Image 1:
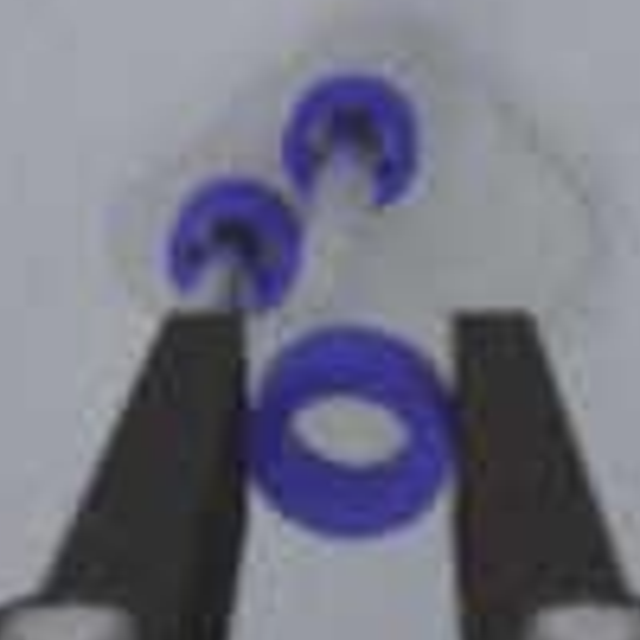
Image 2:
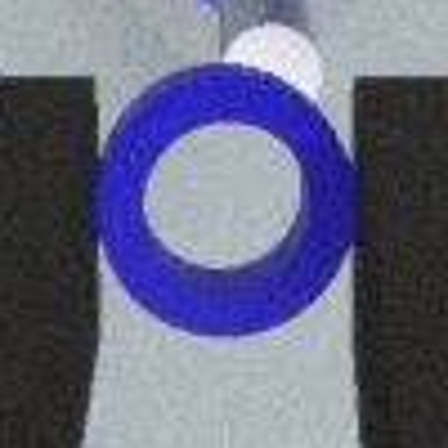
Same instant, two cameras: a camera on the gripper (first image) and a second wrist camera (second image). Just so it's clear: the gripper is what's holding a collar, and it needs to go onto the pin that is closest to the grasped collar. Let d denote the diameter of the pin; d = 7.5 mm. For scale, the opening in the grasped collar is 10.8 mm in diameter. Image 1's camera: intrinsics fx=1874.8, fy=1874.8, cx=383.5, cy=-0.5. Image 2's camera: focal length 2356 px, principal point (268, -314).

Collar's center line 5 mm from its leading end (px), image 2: (225, 202)
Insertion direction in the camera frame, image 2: [-0.03, -0.09, 1.00]
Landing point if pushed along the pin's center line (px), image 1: (363, 317)
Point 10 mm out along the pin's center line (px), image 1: (313, 392)
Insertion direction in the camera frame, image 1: [0.03, -0.25, 0.97]
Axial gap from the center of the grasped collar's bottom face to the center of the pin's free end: 19 mm
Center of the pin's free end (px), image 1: (321, 344)
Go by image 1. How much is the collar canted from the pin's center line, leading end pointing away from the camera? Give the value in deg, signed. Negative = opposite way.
-7
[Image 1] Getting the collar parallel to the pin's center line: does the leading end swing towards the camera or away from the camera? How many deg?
Away, 7°
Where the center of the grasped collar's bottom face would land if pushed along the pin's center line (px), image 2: (218, 111)
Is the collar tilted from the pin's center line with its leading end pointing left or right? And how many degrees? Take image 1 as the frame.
Right, 2°
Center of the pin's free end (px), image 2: (271, 74)
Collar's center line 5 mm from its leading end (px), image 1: (348, 444)
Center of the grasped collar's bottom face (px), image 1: (353, 409)
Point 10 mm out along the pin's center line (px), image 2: (276, 110)
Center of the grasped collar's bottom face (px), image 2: (221, 187)
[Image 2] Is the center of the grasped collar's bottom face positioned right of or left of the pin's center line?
Left
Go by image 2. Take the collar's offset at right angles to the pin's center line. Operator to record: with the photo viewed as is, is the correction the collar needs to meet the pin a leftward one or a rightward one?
Rightward
